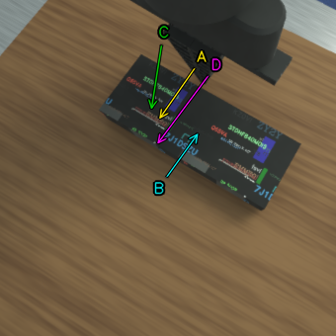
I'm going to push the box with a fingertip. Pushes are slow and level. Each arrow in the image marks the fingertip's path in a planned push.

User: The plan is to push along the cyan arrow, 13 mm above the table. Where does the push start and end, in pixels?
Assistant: From (167, 176) to (197, 134)

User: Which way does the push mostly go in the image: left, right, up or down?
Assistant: up

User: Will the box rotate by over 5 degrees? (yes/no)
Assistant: no
